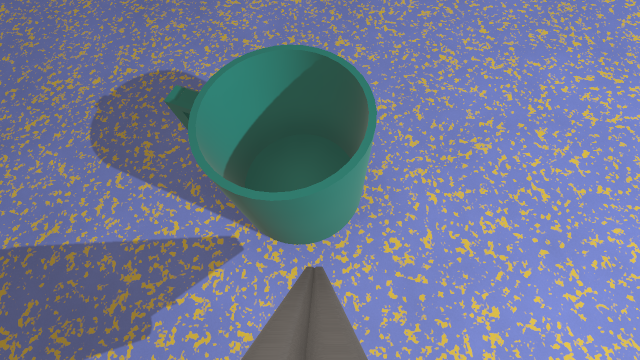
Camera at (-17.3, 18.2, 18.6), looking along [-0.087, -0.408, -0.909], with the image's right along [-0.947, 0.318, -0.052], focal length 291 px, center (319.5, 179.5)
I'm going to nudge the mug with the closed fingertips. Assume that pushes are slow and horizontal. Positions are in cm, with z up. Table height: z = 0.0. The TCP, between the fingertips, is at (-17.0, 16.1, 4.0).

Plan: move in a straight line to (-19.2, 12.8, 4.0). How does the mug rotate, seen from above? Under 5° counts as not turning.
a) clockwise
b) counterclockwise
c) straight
b
